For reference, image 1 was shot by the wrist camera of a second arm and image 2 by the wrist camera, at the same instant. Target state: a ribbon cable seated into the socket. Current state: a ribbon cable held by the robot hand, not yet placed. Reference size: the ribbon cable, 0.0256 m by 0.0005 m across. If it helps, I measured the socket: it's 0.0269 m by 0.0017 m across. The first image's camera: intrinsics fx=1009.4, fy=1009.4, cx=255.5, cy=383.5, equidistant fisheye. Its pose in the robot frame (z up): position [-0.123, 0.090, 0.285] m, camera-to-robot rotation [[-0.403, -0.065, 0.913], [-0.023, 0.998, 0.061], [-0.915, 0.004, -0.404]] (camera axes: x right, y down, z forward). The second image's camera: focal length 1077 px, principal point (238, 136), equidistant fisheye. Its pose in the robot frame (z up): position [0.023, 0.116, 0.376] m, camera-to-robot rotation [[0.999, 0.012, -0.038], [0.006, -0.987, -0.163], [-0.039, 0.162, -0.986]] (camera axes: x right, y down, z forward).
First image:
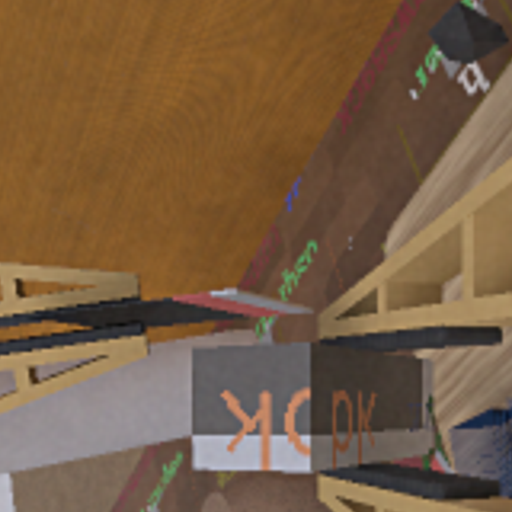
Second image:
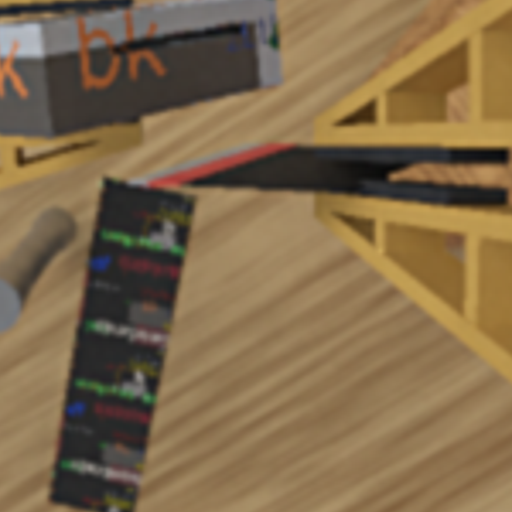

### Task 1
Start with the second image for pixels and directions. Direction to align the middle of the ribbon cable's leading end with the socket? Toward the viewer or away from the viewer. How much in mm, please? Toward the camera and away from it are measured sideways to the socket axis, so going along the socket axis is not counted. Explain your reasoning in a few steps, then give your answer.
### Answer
The second image: leading end at (191, 162), socket at (182, 38)
The first image: leading end at (278, 301), socket at (282, 425)
Let g be the gap along the axis, d the offset away from the second image's camera, and s the offset downward in the second image
s ≈ 18.0 mm
In the second image it looks 0.8 mm out along the axis: 0.72 g + 0.7 d - 0.06 s = 0.8
In the first image it looks 0.6 mm out along the axis: 0.9 g - 0.43 d + 0.08 s = 0.6
Solving: g = 0.2 mm, d = 2.4 mm
So: toward, 2.4 mm

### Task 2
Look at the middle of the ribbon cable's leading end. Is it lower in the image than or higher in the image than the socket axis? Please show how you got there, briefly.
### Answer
Leading end at (191, 162), socket at (182, 38)
Gap along the axis ≈ 0.2 mm
Pushed straight in, it lands at (190, 162)
Its miss has a component of 124.2 px toward the bottom of the picture
Scale that way ≈ 6.92 px/mm
Offset = 124.2 / 6.92 = 17.9 mm
So: lower

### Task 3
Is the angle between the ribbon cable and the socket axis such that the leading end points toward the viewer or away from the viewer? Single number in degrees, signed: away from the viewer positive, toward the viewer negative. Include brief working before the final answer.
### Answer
Leading end at (191, 162)
30 mm back along its center line: (360, 167)
If it were straight, that would be at (361, 176)
The difference has a component of 1.3 px toward the viewer
At about 4.48 px/mm, that's 1.3 / 4.48 = 0.3 mm
Its tail end leans asin(0.3 / 30) = 1° that way, so its leading end points away from the viewer
So: +1

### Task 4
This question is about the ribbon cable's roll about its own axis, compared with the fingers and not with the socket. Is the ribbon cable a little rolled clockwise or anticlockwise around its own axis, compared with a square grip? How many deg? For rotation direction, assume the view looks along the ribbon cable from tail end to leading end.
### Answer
anticlockwise, 12 deg

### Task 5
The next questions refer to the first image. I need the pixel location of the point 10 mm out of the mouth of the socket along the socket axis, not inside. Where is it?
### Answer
(222, 425)

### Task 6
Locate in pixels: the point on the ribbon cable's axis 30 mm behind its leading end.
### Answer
(109, 320)

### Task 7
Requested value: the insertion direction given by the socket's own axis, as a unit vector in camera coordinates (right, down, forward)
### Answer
[0.89, -0.02, -0.46]

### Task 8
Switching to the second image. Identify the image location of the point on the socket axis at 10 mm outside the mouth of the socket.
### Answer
(234, 36)

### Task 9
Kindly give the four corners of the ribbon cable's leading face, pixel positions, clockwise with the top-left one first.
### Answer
(130, 179), (245, 143), (246, 146), (131, 183)

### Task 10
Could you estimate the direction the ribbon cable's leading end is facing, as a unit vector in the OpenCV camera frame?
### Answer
[-0.74, 0.00, 0.67]

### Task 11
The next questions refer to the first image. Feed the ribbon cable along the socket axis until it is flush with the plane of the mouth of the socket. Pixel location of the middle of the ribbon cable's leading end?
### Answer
(279, 301)
